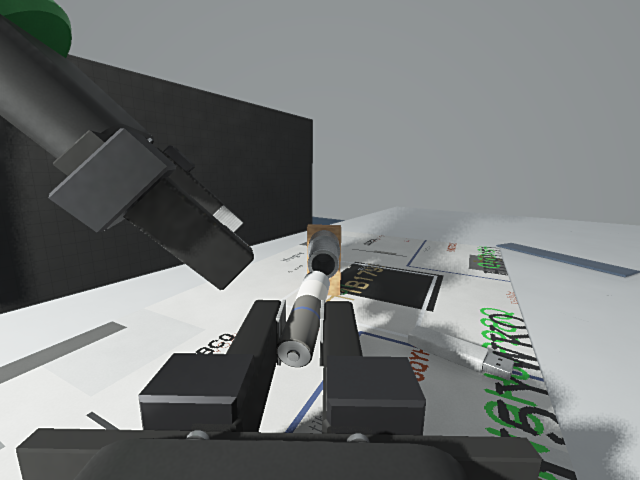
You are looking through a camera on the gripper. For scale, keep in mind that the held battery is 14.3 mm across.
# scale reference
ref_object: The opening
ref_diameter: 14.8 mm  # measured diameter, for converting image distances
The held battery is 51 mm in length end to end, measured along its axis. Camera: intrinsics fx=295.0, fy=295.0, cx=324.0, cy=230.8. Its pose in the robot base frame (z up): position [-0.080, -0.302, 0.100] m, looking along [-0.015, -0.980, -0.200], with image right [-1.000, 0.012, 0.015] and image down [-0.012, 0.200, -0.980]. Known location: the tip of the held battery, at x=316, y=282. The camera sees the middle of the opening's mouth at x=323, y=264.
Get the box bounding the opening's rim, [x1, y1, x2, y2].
[311, 253, 335, 275]
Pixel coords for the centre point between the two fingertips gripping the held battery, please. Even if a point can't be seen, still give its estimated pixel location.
x=303, y=320
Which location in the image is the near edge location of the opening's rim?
x=324, y=253
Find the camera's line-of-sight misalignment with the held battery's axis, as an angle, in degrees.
34°
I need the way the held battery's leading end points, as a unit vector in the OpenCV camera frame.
[0.15, -0.39, 0.91]
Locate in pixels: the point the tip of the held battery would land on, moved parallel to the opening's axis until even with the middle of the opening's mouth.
x=318, y=266
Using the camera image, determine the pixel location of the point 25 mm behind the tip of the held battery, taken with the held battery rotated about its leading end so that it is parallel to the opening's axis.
x=315, y=302
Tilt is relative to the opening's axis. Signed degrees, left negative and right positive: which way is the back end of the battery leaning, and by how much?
-7°
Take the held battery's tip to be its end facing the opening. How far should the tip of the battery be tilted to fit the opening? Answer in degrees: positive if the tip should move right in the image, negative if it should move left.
-7°
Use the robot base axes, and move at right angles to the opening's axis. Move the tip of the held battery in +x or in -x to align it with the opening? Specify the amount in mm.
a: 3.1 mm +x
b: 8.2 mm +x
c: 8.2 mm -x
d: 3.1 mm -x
d
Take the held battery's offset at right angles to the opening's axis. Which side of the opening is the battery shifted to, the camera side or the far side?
The far side, 1.1 mm.
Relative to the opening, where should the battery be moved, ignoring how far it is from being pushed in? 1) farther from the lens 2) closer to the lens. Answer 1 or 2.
2
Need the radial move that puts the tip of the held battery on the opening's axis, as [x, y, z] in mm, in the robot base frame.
[-3.1, 0.1, 0.9]
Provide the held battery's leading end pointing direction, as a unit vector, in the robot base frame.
[-0.16, -0.97, 0.20]
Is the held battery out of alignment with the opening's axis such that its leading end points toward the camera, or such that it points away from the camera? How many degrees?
toward, 12°
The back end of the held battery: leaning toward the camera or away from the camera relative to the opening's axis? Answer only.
away
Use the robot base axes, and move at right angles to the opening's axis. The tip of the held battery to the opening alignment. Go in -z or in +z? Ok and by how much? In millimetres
+z, 0.9 mm
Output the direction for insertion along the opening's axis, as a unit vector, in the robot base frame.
[-0.02, -1.00, 0.00]
